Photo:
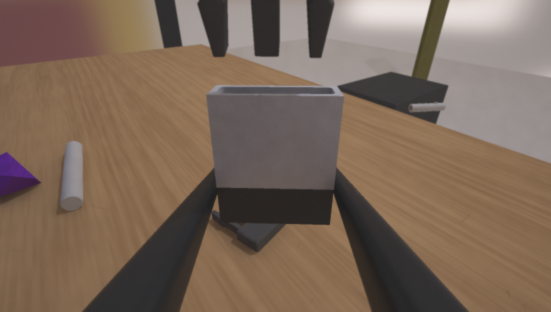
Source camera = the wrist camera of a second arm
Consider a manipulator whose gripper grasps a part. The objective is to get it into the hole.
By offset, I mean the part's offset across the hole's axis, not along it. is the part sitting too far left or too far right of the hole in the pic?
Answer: too far left
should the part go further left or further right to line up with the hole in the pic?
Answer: further right
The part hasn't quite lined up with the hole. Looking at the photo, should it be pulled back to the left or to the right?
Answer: It should be pulled back to the right.
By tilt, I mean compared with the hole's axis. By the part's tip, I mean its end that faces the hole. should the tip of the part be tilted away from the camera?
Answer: no
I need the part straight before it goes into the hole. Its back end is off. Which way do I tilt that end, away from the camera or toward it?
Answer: Away from the camera.
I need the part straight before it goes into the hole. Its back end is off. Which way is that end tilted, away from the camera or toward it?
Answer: Toward the camera.
